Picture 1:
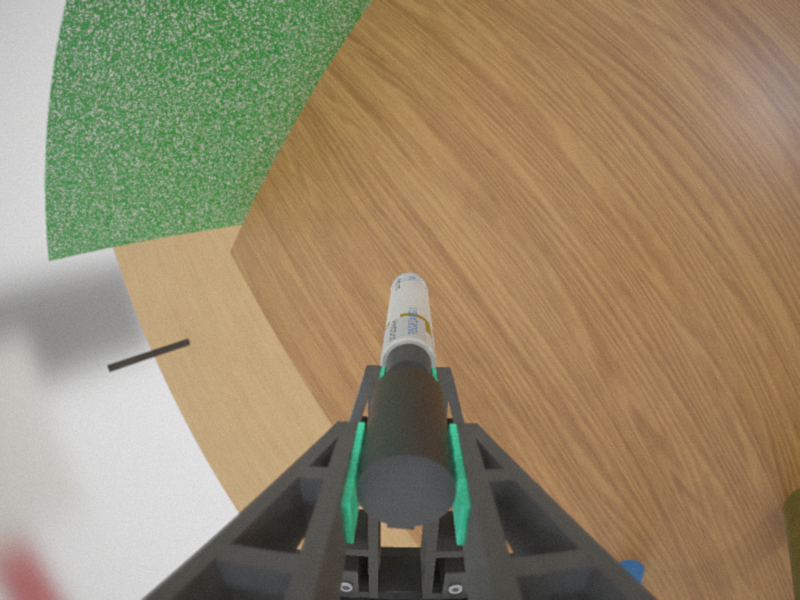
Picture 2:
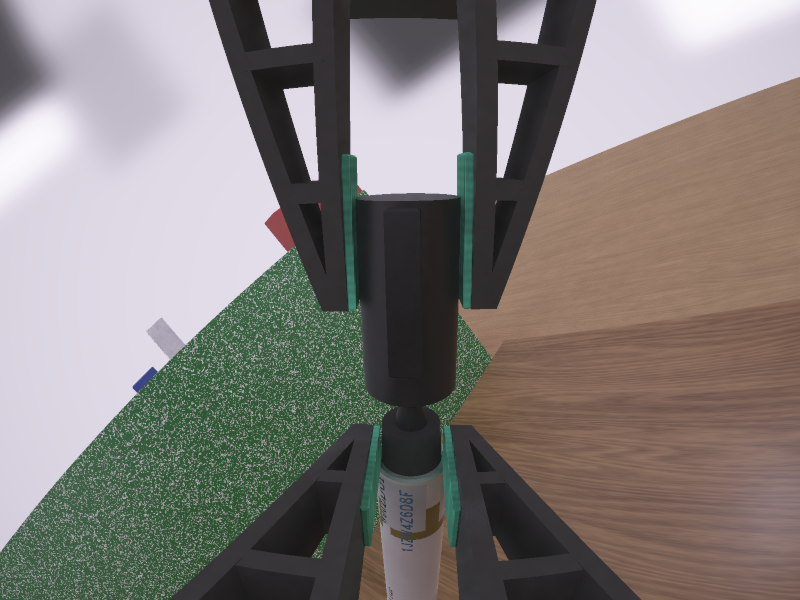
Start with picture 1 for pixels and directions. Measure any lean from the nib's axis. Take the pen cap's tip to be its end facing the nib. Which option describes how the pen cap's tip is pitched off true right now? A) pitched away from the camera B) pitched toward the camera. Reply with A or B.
A
